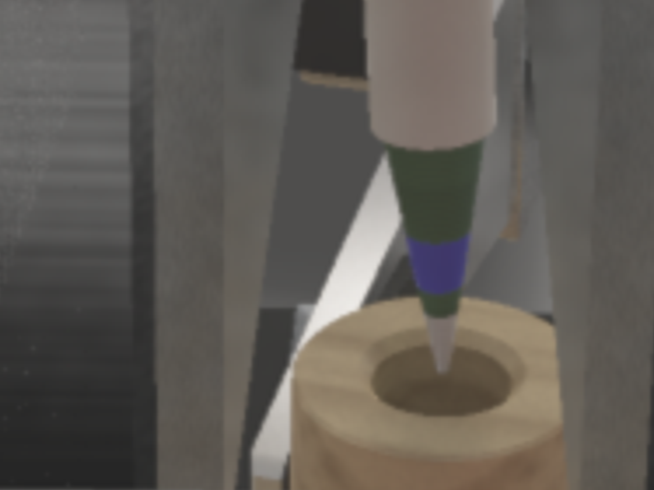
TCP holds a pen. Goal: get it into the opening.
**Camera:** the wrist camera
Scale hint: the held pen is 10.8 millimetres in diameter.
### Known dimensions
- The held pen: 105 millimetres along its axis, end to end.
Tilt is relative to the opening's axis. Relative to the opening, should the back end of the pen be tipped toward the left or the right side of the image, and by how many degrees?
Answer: Toward the right side, 4 degrees

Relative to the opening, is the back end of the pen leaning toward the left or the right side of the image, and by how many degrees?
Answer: Toward the left side, 4 degrees

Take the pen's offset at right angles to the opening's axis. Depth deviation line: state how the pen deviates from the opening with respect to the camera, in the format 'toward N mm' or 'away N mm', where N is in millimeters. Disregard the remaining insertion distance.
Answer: toward 2 mm
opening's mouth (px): [442, 369]
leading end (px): [443, 369]
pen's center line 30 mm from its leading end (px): [430, 53]
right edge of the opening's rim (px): [512, 371]
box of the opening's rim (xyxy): [371, 332, 512, 409]
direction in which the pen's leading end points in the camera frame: [0.03, 0.97, 0.24]
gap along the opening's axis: 1 mm
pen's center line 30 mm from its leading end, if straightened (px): [452, 52]
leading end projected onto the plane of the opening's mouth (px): [442, 383]
